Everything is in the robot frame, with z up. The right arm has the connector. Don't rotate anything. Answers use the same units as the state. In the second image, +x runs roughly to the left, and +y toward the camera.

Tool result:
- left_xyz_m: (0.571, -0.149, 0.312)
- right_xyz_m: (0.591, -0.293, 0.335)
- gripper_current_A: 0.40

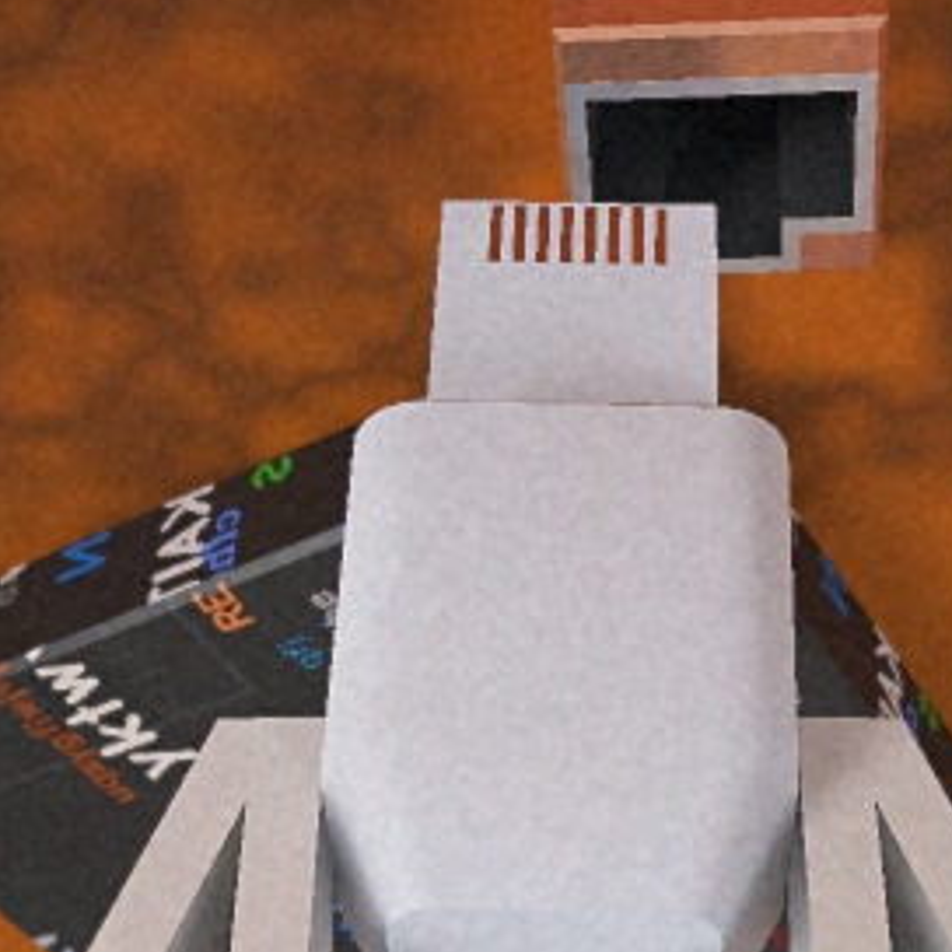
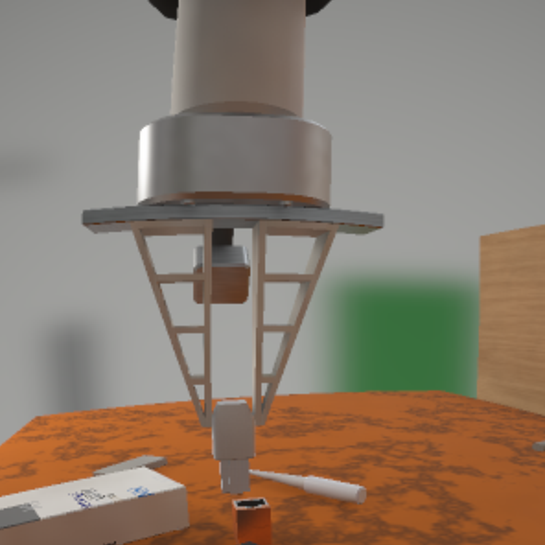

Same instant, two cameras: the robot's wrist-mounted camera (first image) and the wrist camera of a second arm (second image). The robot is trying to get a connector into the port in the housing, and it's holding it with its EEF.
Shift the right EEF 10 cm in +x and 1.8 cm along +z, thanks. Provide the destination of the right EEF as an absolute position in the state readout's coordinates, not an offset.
(0.691, -0.293, 0.353)
